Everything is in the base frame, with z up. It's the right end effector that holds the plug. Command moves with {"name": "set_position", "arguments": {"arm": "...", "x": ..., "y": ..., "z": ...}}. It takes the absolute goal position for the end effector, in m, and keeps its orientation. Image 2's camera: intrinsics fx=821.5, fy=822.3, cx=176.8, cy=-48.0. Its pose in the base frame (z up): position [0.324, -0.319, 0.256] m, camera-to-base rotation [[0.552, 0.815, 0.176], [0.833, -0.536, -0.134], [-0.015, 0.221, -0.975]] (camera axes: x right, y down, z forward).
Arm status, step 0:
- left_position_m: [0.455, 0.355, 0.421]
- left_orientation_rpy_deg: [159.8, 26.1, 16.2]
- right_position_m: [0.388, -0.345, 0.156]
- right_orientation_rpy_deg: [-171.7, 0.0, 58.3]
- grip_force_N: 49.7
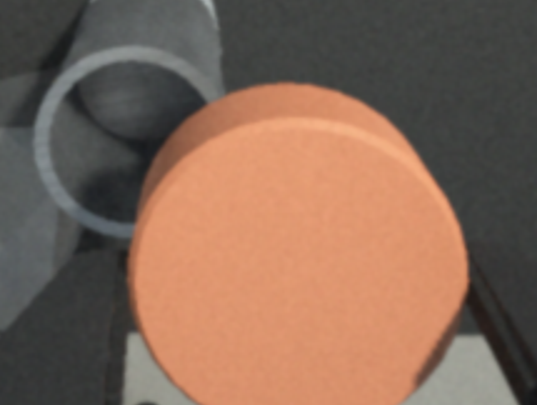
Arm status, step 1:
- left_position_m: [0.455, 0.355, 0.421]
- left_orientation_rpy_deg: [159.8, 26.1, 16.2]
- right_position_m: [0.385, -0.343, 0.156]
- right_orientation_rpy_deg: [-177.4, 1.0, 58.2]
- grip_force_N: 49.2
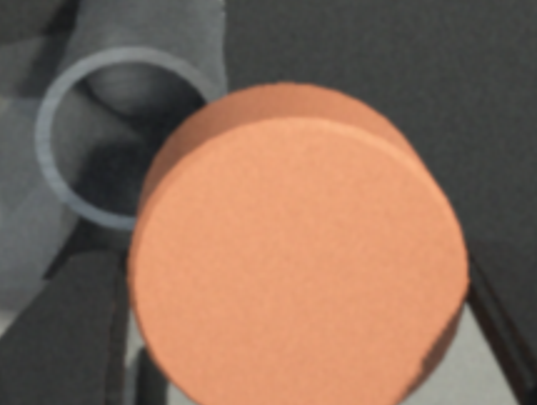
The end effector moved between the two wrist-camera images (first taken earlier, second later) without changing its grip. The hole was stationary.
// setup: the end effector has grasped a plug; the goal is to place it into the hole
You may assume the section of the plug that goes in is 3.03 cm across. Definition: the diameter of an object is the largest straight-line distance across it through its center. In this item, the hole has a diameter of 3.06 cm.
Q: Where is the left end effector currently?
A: [0.455, 0.355, 0.421]
